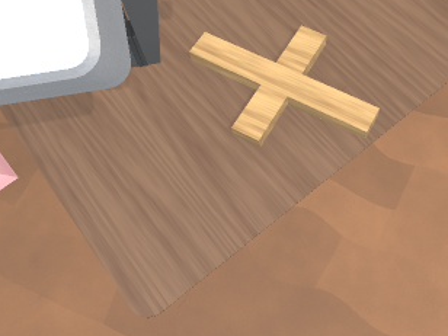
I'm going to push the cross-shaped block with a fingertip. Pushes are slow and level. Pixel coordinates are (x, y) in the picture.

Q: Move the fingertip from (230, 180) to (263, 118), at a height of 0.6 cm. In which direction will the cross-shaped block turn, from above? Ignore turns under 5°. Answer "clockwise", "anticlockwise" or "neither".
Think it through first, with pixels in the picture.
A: In the picture, it goes mostly up.
The center of mass is at (281, 83).
The push's line passes through the center of mass.
Pushing up, through the center of mass, slides it with almost no turn.
Answer: neither
